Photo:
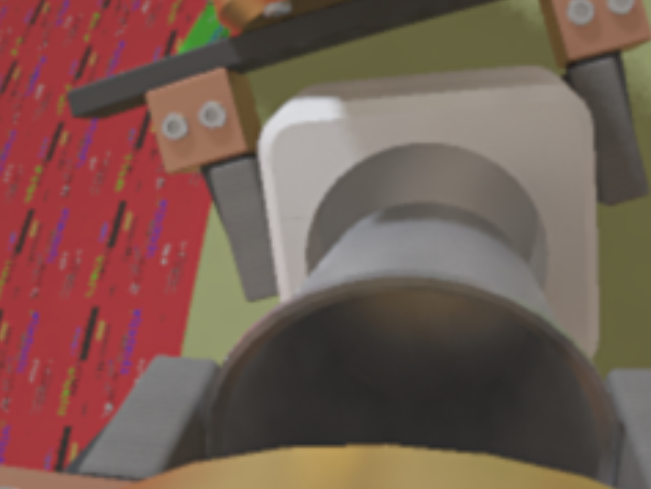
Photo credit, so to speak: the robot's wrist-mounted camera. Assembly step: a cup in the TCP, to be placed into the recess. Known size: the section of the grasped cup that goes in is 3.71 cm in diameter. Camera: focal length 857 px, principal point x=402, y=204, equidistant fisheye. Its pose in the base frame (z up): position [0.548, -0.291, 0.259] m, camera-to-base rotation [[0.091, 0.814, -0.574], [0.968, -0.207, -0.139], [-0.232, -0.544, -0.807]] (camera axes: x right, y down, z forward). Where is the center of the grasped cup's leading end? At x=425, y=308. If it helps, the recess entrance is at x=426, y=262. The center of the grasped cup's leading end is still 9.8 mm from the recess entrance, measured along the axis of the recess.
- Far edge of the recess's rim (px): x=421, y=371
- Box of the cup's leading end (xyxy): [316, 202, 535, 403]
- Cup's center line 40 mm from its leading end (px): x=412, y=432
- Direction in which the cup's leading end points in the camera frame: [0.07, -0.28, 0.96]
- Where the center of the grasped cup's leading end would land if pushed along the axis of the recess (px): x=426, y=286
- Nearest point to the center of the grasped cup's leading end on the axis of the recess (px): x=425, y=282

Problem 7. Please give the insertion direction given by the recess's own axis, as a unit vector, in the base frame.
[-0.77, -0.04, -0.64]

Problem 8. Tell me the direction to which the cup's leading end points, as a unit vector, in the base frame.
[-0.77, -0.01, -0.64]

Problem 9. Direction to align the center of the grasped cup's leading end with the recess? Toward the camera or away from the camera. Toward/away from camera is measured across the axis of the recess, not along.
Toward

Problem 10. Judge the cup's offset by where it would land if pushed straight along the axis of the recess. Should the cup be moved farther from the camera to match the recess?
No

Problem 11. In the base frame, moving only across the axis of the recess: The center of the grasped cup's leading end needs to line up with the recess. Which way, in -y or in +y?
+y
